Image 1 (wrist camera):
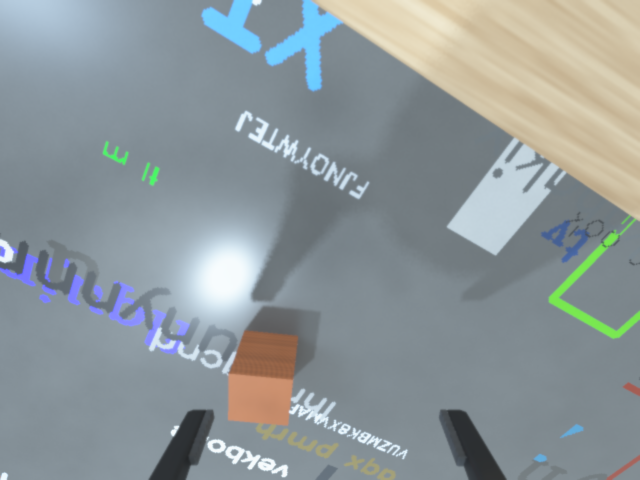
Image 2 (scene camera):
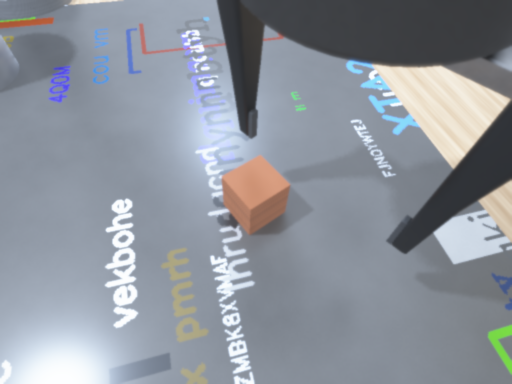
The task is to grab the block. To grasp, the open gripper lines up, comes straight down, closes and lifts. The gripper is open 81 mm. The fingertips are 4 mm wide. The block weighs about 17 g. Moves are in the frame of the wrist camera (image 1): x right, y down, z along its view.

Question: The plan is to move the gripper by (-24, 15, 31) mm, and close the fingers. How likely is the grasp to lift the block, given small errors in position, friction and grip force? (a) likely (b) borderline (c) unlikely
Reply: b

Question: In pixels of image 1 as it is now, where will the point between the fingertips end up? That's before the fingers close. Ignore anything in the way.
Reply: (272, 408)

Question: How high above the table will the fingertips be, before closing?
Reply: 19 mm

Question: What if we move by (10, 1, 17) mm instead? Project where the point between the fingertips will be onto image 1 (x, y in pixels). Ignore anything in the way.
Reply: (348, 392)

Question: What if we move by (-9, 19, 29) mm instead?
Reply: (305, 418)

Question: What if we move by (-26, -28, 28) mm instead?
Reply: (266, 317)
